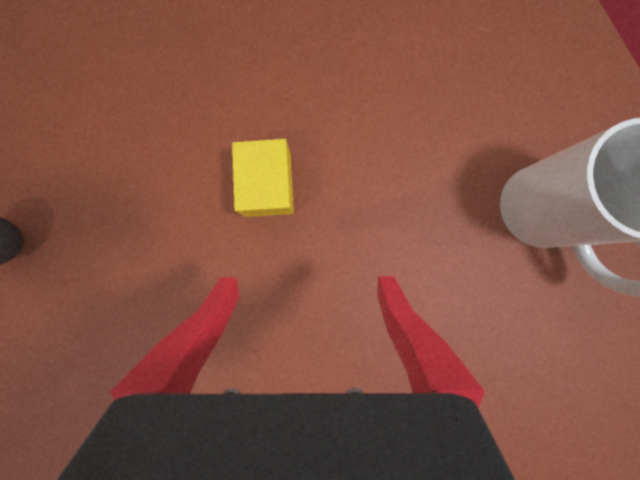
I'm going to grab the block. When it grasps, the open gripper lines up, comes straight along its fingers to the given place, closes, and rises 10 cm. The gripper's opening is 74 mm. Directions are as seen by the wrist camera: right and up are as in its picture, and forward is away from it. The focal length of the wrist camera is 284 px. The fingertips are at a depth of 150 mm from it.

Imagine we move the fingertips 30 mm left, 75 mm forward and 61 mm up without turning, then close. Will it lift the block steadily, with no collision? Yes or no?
Yes

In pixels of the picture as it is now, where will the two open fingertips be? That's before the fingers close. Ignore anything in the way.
(227, 194) and (320, 193)

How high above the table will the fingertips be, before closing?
6 mm
